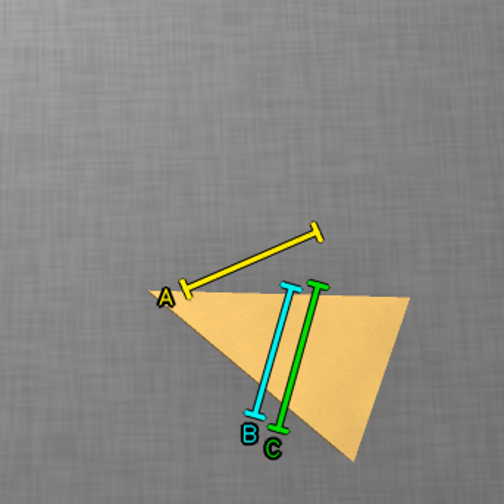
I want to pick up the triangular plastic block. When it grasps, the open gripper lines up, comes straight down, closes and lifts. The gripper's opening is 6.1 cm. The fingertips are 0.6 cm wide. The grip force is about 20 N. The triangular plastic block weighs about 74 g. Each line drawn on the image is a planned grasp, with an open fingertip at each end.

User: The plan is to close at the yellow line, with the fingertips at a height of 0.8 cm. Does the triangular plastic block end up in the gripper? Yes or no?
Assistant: No
